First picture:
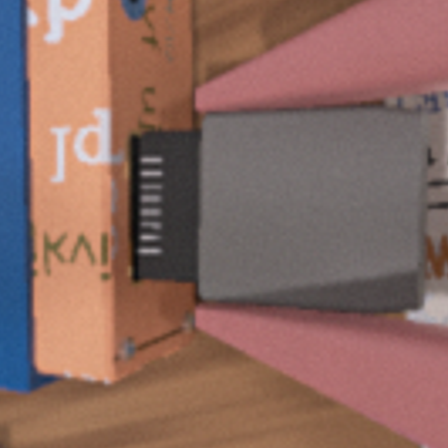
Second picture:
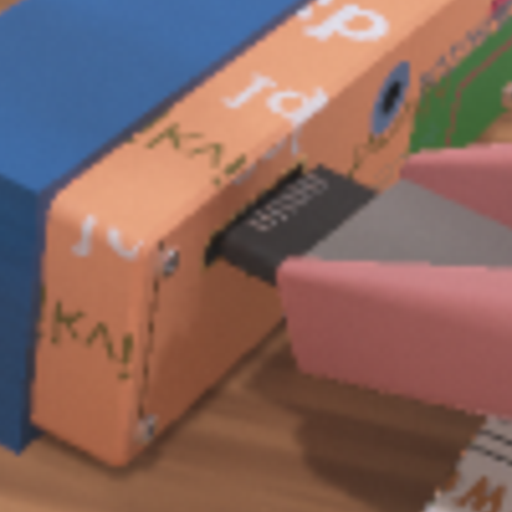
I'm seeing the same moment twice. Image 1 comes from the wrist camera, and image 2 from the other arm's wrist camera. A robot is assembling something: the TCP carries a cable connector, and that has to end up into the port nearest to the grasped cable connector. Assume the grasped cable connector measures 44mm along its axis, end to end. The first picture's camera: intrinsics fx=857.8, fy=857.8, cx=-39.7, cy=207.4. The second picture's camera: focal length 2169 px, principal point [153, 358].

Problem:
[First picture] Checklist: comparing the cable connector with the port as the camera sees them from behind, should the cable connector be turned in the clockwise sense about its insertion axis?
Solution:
No
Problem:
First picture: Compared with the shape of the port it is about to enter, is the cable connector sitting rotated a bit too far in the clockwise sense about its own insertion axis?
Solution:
Yes
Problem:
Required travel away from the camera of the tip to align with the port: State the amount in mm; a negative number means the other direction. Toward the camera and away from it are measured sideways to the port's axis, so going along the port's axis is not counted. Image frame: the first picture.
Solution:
+1.2
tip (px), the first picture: [144, 205]
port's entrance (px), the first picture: [136, 208]
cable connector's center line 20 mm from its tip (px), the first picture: [259, 207]
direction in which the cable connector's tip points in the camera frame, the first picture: [-0.82, -0.02, 0.58]
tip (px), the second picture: [271, 210]
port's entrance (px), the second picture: [255, 213]
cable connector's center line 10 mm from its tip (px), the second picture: [332, 240]
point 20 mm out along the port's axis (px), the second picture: [379, 270]
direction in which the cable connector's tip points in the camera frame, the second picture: [-0.82, -0.43, 0.38]
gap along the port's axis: 2.1 mm
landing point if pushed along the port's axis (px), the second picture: [258, 204]
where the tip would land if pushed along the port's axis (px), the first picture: [133, 205]
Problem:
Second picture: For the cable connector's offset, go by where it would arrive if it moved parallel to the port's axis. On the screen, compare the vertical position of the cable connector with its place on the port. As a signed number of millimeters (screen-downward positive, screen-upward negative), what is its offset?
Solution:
-1.3 mm
